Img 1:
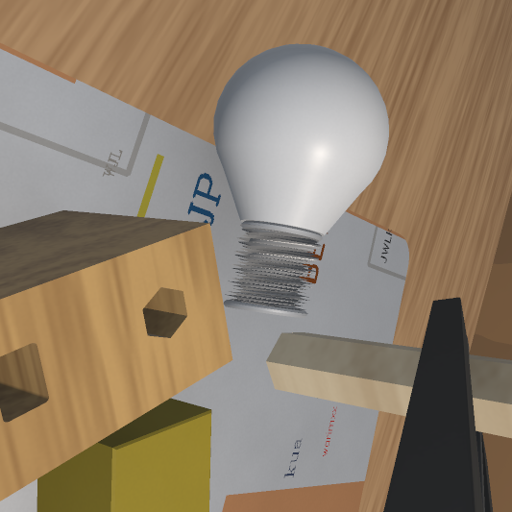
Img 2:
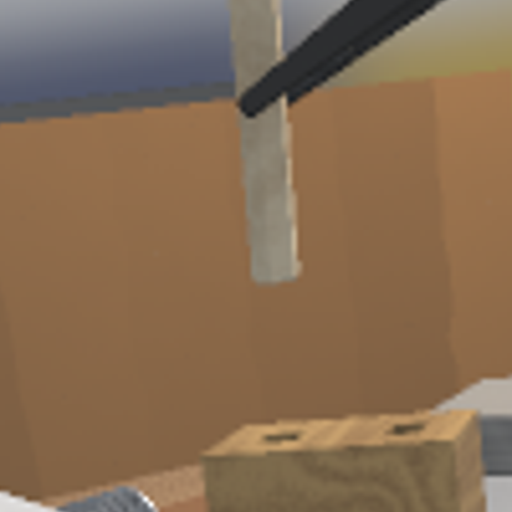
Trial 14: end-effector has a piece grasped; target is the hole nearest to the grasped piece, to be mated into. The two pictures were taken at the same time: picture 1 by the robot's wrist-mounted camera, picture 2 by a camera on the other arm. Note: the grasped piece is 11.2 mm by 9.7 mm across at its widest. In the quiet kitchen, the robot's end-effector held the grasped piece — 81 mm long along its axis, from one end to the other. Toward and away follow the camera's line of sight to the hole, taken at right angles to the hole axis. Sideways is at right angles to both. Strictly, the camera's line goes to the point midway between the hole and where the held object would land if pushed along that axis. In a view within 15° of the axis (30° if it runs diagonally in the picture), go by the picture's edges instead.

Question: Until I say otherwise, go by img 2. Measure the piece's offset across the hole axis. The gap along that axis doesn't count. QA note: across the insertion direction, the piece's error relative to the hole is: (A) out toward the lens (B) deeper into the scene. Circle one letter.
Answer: B
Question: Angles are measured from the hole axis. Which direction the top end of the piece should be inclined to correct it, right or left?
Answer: It should be inclined to the left.
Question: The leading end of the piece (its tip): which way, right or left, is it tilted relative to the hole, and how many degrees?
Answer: Left, 2°
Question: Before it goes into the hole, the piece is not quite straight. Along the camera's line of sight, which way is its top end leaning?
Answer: Toward the camera
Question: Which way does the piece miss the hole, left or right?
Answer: right
